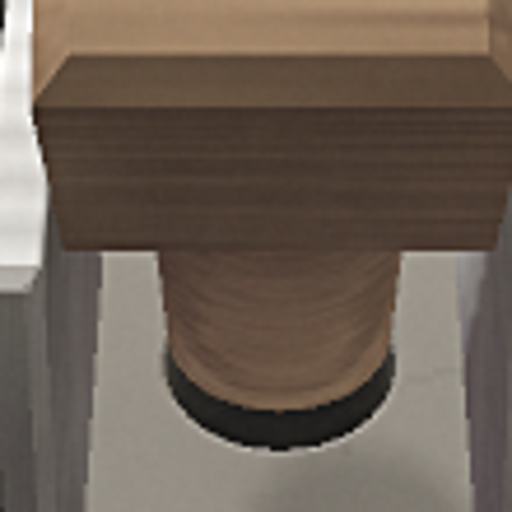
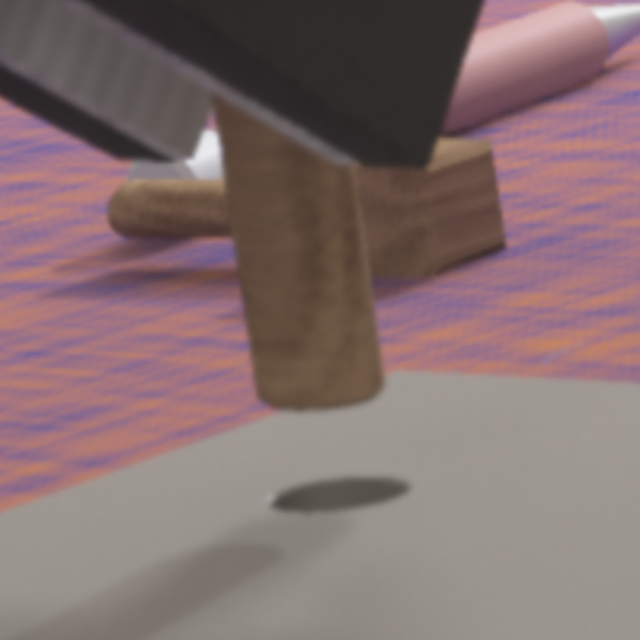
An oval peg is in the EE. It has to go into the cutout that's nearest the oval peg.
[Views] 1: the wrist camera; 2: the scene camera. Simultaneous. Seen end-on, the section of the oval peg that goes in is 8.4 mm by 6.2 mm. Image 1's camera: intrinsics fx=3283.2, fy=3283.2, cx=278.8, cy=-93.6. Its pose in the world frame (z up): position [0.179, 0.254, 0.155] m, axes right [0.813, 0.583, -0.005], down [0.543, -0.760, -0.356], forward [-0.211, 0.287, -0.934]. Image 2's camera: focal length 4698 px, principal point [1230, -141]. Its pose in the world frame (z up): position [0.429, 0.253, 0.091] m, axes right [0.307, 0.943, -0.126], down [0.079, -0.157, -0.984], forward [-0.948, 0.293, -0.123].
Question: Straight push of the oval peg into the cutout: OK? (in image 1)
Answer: Yes. It's lined up and straight, so slide it straight in.
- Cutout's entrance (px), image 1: [280, 362]
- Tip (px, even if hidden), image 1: [279, 331]
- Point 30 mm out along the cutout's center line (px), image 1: [275, 140]
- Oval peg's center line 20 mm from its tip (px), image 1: [279, 183]
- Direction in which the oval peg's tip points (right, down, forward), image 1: [0.00, 0.36, 0.93]
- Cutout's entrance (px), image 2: [338, 494]
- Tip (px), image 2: [322, 399]
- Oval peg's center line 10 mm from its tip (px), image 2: [296, 228]
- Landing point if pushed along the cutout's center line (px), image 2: [337, 494]
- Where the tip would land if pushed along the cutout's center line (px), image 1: [279, 365]
